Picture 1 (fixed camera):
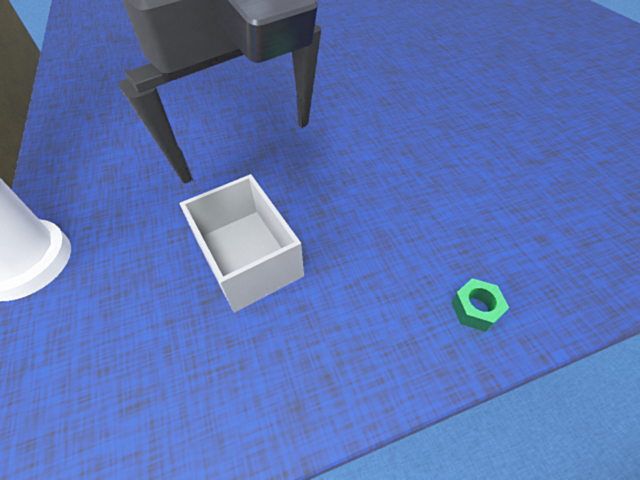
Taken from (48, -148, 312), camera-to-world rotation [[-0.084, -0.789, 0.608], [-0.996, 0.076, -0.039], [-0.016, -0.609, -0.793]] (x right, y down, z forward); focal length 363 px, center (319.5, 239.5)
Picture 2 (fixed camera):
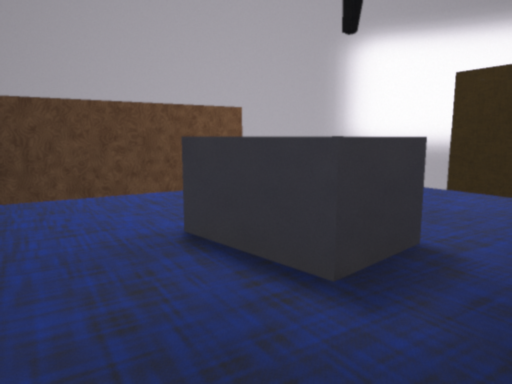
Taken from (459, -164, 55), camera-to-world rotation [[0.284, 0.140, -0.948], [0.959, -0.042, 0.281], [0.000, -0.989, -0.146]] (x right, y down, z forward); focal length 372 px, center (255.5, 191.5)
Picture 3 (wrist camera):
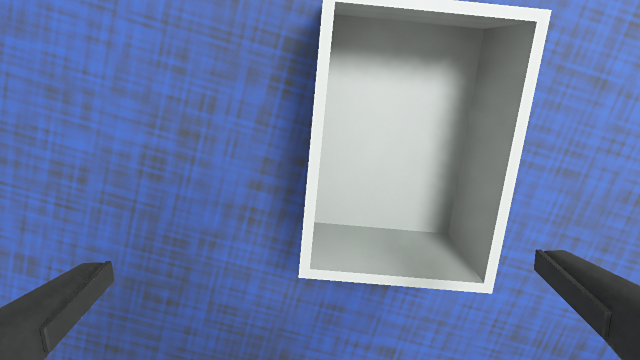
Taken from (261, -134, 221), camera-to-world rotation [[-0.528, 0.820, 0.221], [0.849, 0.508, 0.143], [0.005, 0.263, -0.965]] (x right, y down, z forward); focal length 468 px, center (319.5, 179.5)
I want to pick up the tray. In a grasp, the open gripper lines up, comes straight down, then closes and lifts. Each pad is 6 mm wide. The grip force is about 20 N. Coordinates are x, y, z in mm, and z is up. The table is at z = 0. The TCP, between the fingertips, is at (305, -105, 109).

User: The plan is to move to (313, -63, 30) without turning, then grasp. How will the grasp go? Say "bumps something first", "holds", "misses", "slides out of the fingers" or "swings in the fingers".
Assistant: holds

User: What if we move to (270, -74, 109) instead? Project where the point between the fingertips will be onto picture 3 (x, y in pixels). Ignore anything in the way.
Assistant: (505, 214)

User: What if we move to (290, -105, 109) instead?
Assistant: (356, 216)

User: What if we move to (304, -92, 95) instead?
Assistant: (365, 260)

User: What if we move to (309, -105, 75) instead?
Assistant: (317, 227)

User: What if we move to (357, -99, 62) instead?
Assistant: (265, 323)

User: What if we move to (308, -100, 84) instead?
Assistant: (331, 243)

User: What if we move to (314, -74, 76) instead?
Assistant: (385, 285)
